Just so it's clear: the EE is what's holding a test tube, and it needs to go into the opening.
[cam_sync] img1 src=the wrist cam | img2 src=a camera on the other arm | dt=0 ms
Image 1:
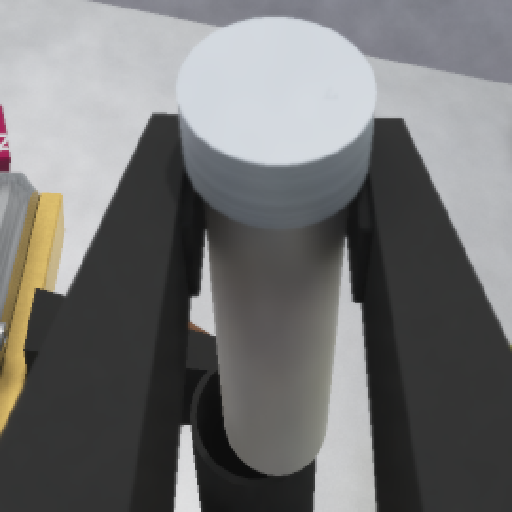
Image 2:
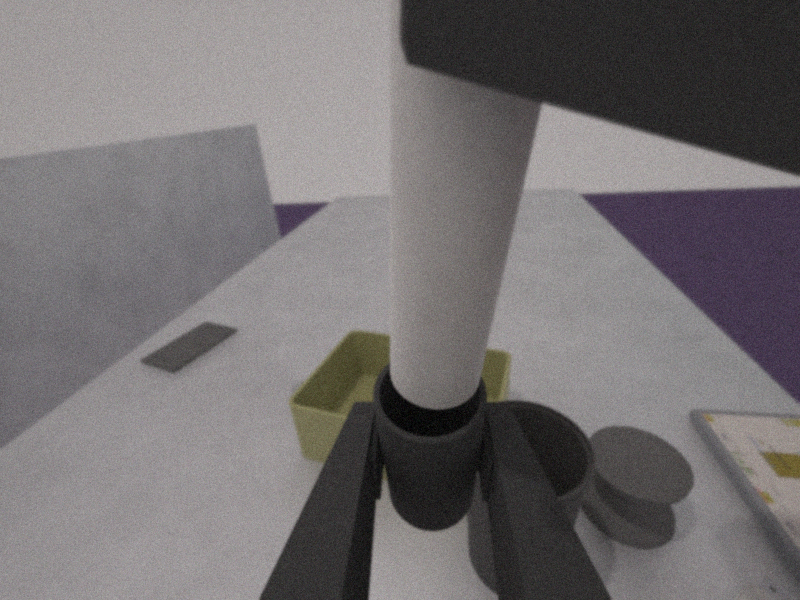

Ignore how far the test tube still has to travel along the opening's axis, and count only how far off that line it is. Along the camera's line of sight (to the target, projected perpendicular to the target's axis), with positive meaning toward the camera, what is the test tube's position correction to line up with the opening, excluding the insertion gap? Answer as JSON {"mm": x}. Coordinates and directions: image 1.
{"mm": -1.0}
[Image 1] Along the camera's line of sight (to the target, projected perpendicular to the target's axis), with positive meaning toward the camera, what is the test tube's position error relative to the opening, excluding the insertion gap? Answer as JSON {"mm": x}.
{"mm": 1.0}
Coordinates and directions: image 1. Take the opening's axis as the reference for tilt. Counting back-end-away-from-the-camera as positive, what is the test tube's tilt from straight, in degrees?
-4 degrees
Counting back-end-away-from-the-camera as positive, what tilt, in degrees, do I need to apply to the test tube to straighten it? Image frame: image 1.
4 degrees
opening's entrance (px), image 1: (253, 413)
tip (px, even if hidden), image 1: (275, 417)
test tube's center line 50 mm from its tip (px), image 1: (275, 264)
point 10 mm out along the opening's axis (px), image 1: (252, 384)
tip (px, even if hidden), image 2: (434, 373)
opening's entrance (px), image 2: (429, 391)
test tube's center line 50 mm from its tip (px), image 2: (461, 128)
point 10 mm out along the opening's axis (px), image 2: (428, 358)
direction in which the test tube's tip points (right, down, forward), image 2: [-0.01, 0.76, 0.65]
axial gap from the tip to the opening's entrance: 0.7 mm
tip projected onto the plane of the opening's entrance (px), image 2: (434, 376)
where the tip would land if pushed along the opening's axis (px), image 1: (275, 419)
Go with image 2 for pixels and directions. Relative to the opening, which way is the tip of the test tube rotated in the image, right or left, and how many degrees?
Left, 4 degrees
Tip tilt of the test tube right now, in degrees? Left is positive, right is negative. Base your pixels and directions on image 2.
+4°
